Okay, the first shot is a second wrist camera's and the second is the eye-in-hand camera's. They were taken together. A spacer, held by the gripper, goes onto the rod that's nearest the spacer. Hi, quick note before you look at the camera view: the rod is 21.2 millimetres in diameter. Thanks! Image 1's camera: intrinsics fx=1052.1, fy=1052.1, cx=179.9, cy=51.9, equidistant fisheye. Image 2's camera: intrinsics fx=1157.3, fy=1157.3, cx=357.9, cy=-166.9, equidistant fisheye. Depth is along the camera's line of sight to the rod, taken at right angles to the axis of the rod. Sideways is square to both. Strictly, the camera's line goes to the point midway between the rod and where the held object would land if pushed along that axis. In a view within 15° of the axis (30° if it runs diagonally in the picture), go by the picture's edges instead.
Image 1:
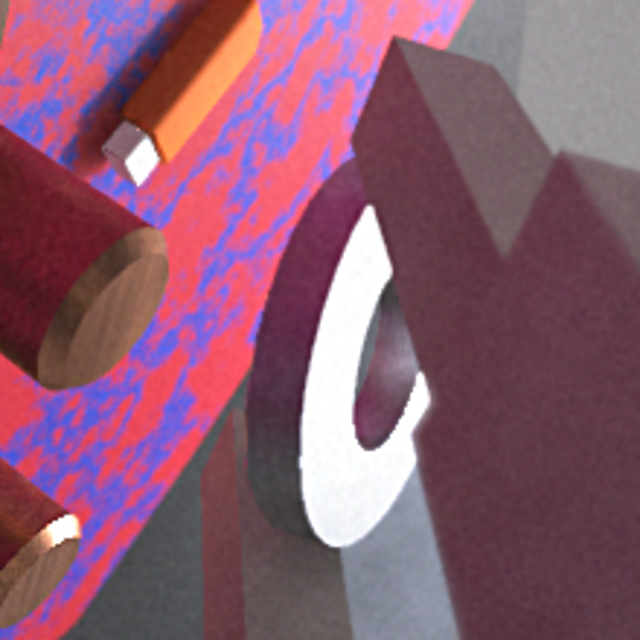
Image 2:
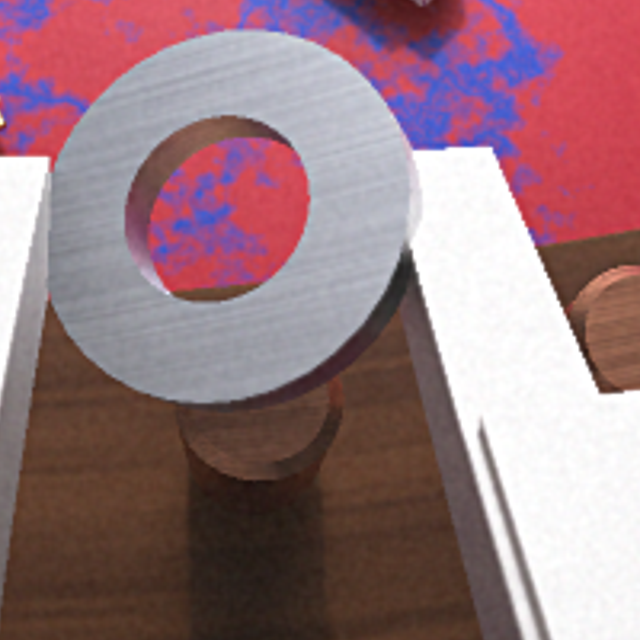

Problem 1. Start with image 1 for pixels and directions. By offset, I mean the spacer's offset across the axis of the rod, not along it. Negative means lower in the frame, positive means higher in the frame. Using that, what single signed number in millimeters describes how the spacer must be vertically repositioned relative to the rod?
-11 mm

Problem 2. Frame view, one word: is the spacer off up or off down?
up

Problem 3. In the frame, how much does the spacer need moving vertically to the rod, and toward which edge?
11 mm, toward the bottom edge

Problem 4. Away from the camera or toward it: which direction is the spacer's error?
Away from the camera.

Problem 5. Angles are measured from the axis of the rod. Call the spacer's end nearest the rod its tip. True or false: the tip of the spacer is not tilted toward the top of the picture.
True

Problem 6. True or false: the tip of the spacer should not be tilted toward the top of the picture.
False

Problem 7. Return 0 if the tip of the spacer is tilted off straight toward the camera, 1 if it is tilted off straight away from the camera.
1

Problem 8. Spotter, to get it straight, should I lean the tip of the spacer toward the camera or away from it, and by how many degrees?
Toward the camera, 13.4°

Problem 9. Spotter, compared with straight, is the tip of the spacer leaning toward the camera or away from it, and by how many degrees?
Away from the camera, 13.4°
